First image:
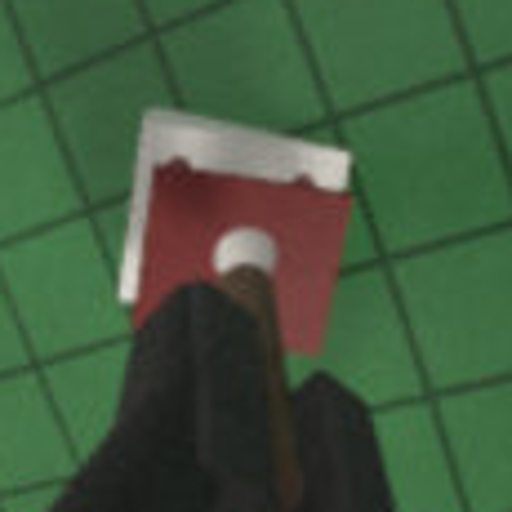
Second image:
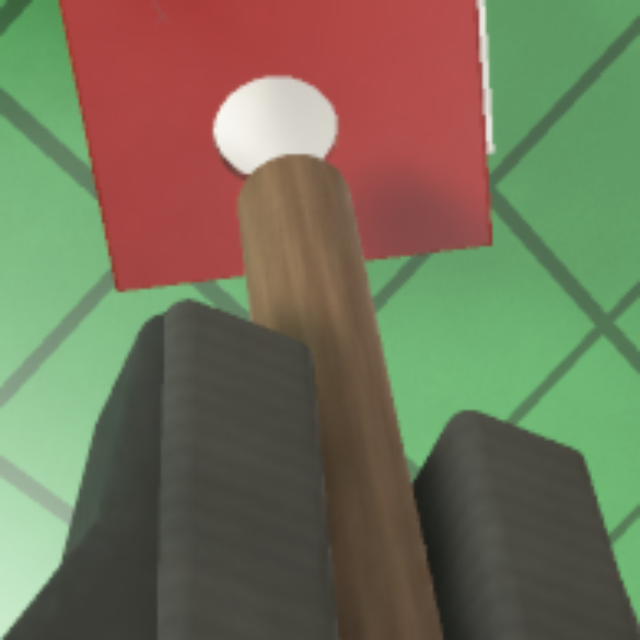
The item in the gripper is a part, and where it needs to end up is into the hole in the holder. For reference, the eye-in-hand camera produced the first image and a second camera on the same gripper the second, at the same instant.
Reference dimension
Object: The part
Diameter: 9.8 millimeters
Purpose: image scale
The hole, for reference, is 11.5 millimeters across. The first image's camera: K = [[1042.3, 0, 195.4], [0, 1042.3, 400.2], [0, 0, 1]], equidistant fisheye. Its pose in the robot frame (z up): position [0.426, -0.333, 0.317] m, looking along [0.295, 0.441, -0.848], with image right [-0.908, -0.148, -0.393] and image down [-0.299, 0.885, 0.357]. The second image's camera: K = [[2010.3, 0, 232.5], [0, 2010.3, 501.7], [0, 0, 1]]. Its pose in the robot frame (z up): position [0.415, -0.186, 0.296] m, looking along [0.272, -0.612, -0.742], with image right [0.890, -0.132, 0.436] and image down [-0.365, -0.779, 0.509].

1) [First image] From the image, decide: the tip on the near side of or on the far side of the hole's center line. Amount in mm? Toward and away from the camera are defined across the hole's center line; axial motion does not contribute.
0.4 mm to the far side
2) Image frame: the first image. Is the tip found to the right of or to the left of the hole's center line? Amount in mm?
1.4 mm left
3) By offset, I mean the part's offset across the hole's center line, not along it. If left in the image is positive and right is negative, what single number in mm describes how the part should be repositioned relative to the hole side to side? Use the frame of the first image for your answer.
-1.4 mm
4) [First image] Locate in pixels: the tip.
x=245, y=290
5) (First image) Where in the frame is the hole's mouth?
x=246, y=258
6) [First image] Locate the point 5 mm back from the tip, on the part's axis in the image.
x=246, y=301
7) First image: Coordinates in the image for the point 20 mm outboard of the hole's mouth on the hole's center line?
x=254, y=297
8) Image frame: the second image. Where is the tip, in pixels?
x=294, y=205
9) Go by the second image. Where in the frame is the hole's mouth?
x=276, y=133
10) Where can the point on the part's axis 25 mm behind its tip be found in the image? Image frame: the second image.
x=320, y=363
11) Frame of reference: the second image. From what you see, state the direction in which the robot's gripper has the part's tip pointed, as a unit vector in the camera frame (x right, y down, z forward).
[-0.05, -0.60, 0.80]
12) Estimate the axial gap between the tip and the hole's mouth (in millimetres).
14.9
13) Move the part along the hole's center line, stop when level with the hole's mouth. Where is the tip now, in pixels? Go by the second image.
x=287, y=123
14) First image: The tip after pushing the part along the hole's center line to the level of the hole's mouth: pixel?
x=239, y=261
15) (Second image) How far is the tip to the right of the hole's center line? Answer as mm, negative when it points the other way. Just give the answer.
1.1
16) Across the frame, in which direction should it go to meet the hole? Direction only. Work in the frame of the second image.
left
